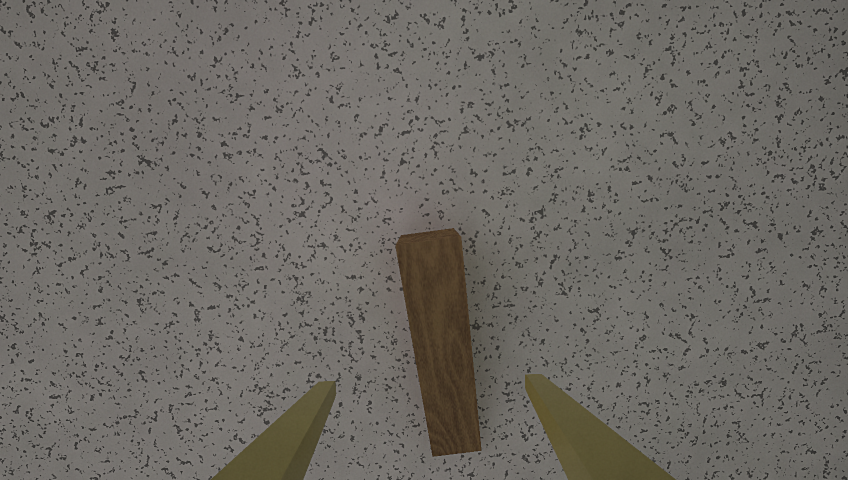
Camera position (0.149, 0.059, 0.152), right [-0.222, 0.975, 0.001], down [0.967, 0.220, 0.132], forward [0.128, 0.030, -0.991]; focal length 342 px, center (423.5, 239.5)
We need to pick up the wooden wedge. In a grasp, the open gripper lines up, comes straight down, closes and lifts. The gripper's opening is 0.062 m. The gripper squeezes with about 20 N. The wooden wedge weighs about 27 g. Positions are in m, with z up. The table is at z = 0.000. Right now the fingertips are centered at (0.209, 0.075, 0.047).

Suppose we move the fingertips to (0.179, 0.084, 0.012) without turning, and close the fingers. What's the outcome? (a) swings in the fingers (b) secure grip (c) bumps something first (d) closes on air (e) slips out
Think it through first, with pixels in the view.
Open fingertips: (390, 279) and (538, 274)
Their height above the table: 0.012 m
Way in: clear.
The fingers overlap it by 0.015 m from their tips.
Width at the pads: 0.023 m
Once gripped, the pads press on it head-on.
Weight: about 27 g
Center of mass: (439, 323), 0.020 m horizontally from the middle of where it's gripped
The pads can hold that.
Answer: b

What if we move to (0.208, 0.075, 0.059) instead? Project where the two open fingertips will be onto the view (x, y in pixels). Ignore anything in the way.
(325, 408) and (536, 401)

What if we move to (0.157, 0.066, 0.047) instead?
(336, 227) and (538, 220)
